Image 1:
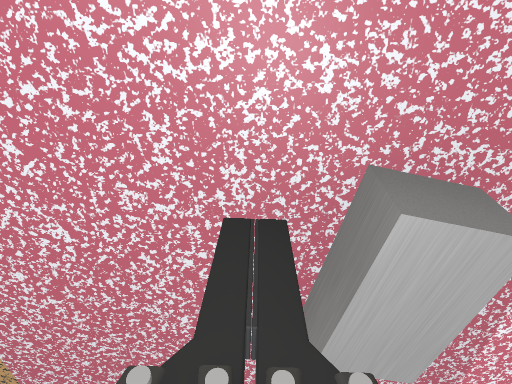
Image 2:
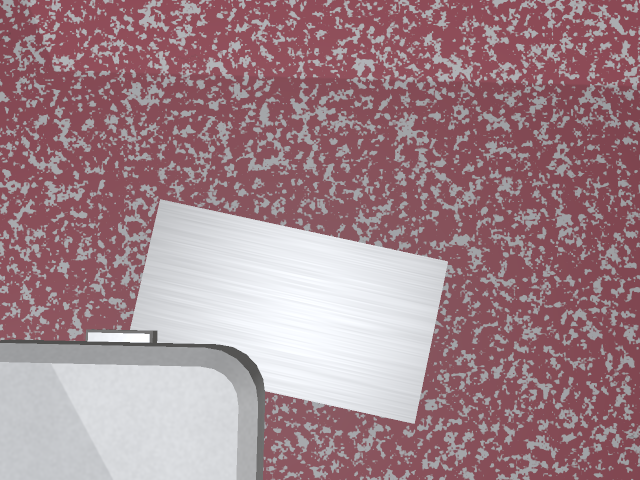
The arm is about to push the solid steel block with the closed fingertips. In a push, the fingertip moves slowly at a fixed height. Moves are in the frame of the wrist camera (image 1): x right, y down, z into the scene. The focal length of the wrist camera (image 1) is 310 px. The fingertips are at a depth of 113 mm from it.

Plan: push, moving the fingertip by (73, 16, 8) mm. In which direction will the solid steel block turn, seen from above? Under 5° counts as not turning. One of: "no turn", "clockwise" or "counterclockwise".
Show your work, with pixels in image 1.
The push goes from (254, 233) to (441, 270).
In image 1, it goes mostly right.
The center of mass is at (392, 282). Projected to the push's height, it's at (394, 287).
The push's line passes above the center of mass.
Pushing right, above the center of mass, turns it clockwise.
Answer: clockwise
